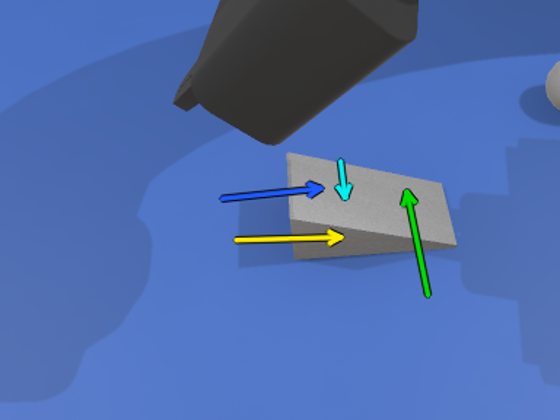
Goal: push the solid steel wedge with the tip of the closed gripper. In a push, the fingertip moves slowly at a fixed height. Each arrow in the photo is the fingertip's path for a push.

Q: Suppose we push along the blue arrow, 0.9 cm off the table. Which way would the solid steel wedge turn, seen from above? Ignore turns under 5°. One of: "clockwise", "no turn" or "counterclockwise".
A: clockwise
